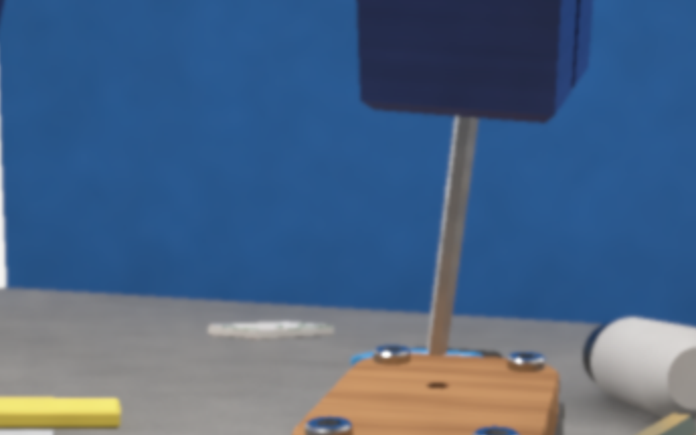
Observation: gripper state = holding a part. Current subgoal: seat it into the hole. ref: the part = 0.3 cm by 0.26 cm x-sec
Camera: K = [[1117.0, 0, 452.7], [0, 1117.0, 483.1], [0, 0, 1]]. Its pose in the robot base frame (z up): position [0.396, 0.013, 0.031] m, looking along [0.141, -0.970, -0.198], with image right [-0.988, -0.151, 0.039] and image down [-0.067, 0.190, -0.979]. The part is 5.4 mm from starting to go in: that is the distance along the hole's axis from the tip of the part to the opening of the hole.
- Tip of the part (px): [436, 352]
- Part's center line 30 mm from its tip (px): [463, 145]
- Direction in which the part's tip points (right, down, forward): [-0.12, 0.82, 0.56]
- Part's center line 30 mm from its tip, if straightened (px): [438, 133]
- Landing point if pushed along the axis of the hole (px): [436, 388]

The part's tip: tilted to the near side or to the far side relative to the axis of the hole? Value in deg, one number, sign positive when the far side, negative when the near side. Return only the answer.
14

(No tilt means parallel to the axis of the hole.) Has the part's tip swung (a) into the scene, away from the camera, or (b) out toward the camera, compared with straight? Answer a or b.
a

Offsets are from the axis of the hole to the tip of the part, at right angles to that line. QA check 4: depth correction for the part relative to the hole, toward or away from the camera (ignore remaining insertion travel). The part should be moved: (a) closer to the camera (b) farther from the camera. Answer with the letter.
b

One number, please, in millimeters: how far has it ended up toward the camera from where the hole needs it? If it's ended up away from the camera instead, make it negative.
+1.7 mm

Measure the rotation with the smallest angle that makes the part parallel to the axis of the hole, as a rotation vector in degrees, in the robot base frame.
[13, 8, -1]

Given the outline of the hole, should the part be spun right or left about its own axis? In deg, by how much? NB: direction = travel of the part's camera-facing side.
Can't tell exactly from this view: probably between 25 deg left and 20 deg right. A closer look or another angle would help.

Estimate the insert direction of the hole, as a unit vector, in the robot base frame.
[0.00, -0.17, -0.99]

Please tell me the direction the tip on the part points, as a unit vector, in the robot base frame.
[0.15, -0.37, -0.92]

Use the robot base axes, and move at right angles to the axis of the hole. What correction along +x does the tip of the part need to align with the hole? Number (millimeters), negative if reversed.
0.0

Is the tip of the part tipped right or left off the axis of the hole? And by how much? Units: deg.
Left, 6 deg

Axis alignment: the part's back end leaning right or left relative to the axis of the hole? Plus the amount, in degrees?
Right, 6 deg
